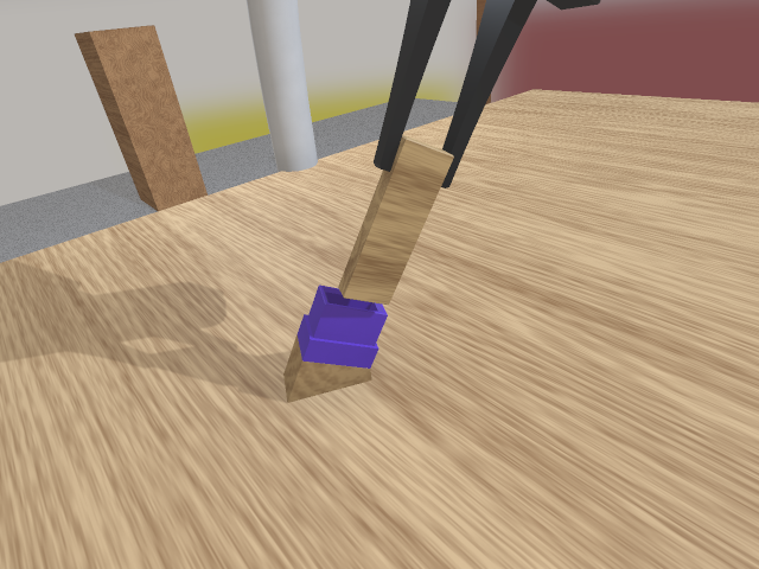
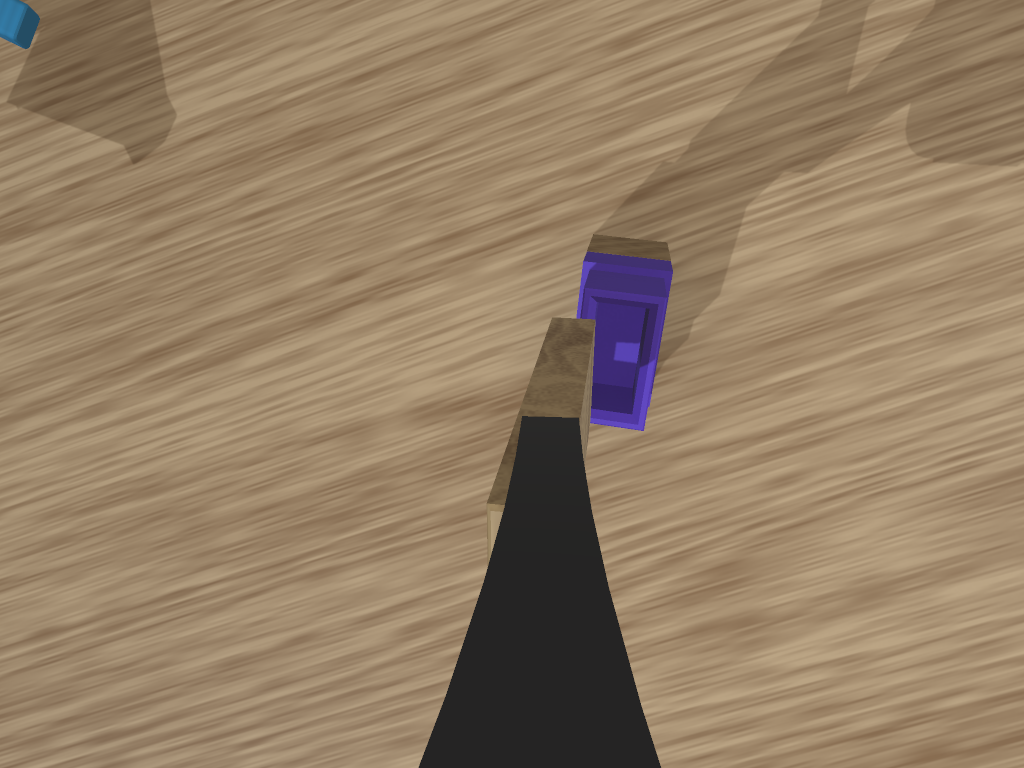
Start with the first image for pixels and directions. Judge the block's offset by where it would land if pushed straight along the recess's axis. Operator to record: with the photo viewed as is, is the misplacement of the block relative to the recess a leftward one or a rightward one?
Rightward
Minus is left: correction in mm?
-4.3 mm
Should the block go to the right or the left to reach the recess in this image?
The left
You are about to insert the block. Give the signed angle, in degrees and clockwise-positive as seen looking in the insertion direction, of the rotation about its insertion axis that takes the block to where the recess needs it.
+5°
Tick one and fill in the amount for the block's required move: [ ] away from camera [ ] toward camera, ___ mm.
Away from camera, 8.9 mm
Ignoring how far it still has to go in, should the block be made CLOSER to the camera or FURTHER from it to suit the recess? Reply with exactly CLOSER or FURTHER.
FURTHER
